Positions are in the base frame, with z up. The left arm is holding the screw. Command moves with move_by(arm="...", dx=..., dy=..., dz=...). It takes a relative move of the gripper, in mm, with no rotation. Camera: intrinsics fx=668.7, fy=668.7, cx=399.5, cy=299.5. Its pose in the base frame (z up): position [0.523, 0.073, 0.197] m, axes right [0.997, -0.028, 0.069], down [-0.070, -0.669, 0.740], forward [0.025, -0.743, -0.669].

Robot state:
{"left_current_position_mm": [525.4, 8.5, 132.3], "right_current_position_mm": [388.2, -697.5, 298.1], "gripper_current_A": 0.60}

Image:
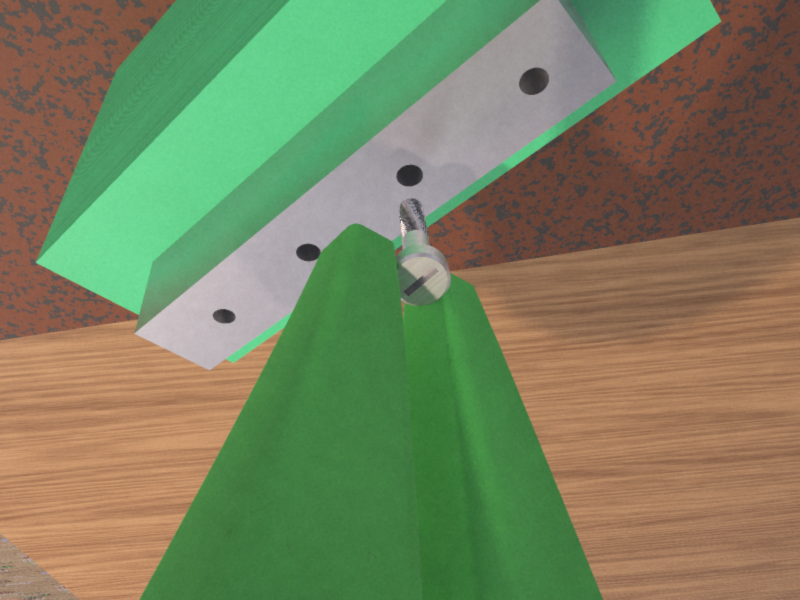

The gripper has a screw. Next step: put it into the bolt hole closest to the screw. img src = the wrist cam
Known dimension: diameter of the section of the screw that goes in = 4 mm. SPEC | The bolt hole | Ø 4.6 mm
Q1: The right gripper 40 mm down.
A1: move_by(arm="right", dx=0.0, dy=0.0, dz=-40.0)

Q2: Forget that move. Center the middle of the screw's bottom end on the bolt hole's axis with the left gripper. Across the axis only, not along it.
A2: move_by(arm="left", dx=0.4, dy=0.3, dz=0.0)

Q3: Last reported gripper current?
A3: 0.60 A
